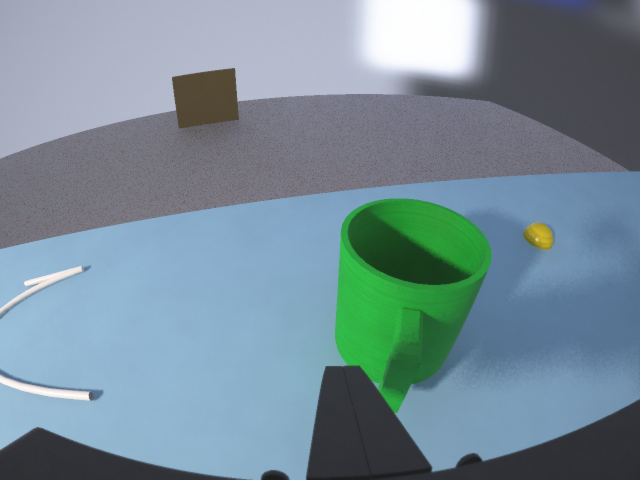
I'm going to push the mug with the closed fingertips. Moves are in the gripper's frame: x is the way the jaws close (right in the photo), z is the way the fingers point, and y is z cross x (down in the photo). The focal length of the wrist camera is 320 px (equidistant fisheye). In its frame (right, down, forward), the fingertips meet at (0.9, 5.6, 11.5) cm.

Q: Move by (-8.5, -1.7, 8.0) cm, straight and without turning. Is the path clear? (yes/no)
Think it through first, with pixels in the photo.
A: Path of the gripper's tip: (342, 384) to (198, 303)
Height above the table: 6.4 cm to 3.0 cm
Nothing is in the way.
Answer: yes
